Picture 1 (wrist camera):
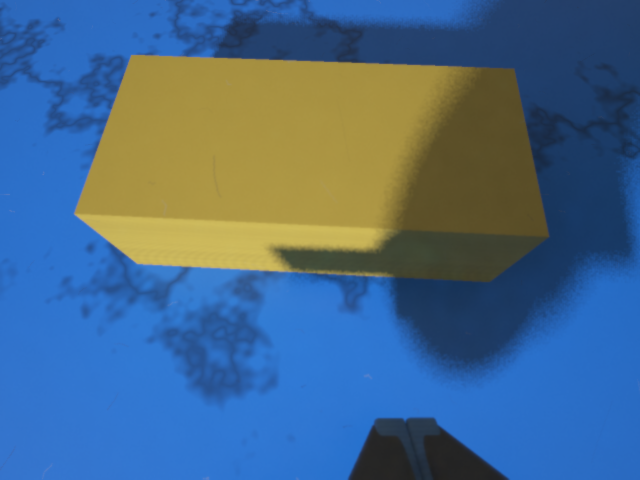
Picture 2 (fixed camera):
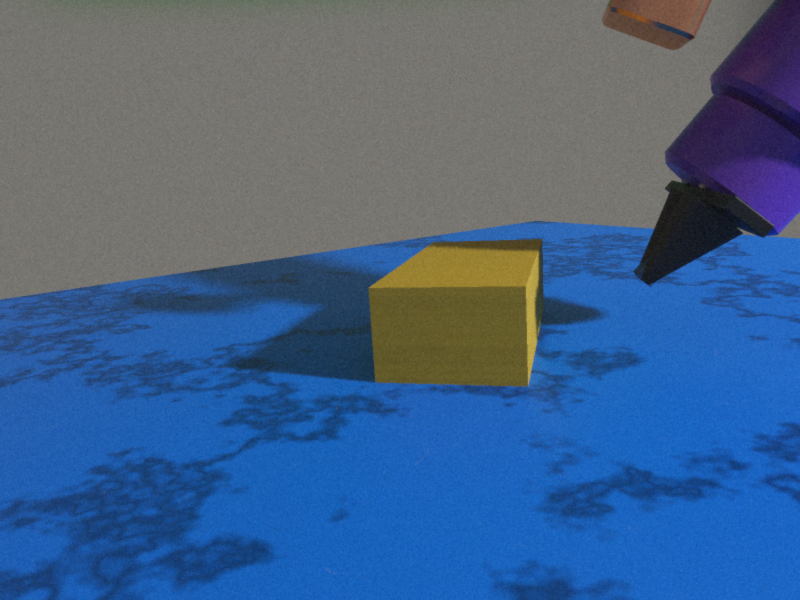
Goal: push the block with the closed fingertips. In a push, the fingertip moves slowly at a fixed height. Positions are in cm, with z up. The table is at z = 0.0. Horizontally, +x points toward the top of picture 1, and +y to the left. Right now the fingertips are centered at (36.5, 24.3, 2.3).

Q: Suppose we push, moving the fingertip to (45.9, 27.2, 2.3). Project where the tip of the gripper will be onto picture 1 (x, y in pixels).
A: (297, 132)

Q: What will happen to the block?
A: It slides along with almost no turn.

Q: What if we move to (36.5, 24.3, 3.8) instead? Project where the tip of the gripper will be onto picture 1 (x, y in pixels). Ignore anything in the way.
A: (417, 433)
